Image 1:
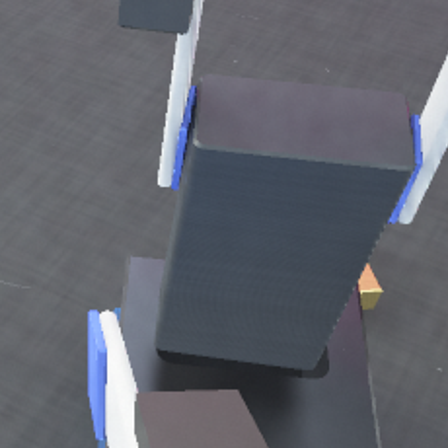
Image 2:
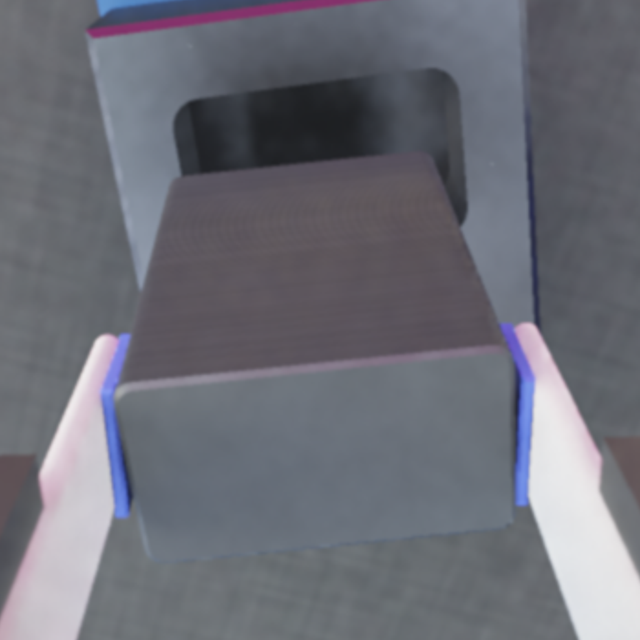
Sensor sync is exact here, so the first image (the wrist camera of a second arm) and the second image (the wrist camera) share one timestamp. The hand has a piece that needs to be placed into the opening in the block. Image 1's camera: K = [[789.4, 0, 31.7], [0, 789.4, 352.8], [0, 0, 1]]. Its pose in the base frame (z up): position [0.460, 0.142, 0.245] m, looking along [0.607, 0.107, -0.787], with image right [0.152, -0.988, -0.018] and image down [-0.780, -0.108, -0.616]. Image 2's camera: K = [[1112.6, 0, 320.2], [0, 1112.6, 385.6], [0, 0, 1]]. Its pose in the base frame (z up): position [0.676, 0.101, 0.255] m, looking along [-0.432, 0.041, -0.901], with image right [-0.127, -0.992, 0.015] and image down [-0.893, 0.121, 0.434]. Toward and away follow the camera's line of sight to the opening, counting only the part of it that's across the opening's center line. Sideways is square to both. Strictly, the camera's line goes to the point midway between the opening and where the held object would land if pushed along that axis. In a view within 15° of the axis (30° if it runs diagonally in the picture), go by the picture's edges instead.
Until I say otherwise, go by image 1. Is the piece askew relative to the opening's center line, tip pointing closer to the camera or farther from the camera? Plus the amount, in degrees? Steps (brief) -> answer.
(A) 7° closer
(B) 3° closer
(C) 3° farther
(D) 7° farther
If it were straight, the piece would be seen about 42° from end-on
It's seen about 39° from end-on
Its back end leans 42 - 39 = 3° closer to the camera, so its tip points farther from the camera
So: C
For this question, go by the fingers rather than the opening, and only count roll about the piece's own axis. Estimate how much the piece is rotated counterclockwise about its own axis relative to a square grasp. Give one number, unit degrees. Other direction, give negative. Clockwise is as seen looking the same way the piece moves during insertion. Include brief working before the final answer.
Across its tip, its midline runs from [159, 316] to [312, 336]
Square in the fingers, that would run from [159, 311] to [312, 341]
So it's rolled about 4° counterclockwise
So: 4
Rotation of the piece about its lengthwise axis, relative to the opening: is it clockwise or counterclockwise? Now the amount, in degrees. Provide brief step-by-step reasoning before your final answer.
Across its tip, its midline runs from [159, 316] to [312, 336]
Matched to the opening, that would run from [159, 317] to [312, 334]
So it's rolled about 2° clockwise
So: clockwise, 2°
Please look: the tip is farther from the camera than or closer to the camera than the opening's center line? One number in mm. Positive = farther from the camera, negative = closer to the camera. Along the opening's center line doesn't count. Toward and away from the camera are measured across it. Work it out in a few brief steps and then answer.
Image 1: tip at [234, 326], opening at [241, 331]
Image 2: tip at [306, 232], opening at [323, 170]
Let g be the gap along the axis, d the offset away from image 1's camera, and s the offset to the right in image 1
s ≈ -2.3 mm
In image 1 it looks 0.9 mm out along the axis: 0.66 g + 0.75 d + 0.01 s = 0.9
In image 2 it looks 10.6 mm out along the axis: 0.25 g - 0.96 d + 0.15 s = 10.6
Solving: g = 11.1 mm, d = -8.5 mm
So: -8.5
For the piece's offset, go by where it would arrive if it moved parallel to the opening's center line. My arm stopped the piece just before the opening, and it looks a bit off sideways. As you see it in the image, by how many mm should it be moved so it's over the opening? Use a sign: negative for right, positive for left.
-2.3 mm
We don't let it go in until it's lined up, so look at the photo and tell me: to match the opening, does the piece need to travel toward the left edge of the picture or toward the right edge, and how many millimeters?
Toward the right edge, 2.3 mm
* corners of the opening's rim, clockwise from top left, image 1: [160, 286], [323, 302], [330, 380], [155, 361]
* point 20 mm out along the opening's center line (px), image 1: [254, 287]
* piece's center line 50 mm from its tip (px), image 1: [275, 202]
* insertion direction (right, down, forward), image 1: [0.02, 0.62, 0.79]
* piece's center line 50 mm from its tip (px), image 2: [315, 363]
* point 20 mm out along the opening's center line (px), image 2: [325, 201]
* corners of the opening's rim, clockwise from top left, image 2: [167, 102], [457, 63], [470, 234], [198, 268]
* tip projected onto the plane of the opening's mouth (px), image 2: [306, 214]
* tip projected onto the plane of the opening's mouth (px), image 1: [228, 349]
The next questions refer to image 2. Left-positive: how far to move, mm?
-3.3 mm
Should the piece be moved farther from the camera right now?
No
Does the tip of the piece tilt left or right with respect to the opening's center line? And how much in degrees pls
left, 1°
